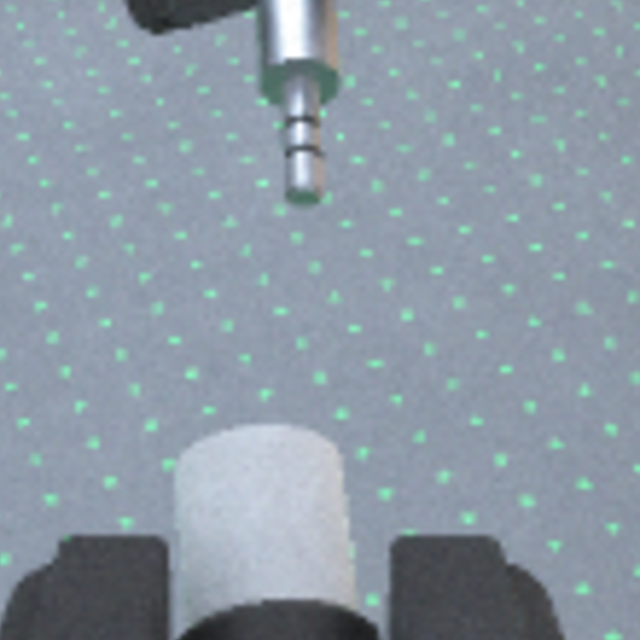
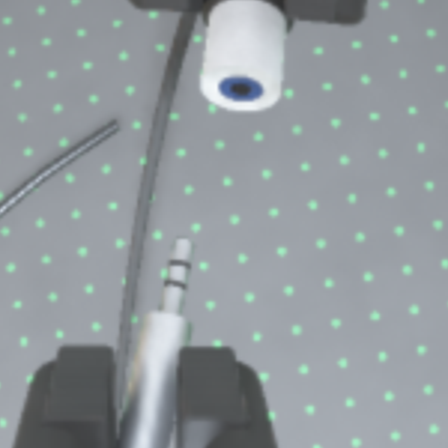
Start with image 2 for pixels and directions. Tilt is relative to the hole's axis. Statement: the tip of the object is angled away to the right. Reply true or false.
true
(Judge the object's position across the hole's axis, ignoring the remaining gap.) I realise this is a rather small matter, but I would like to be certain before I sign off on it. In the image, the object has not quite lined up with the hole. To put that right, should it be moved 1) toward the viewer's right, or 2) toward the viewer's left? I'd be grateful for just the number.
1
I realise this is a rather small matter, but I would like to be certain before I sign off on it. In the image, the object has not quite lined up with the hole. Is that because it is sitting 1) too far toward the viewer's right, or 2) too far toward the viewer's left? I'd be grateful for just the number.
2
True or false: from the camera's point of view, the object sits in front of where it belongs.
False
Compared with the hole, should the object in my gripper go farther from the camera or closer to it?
It should go closer to the camera.
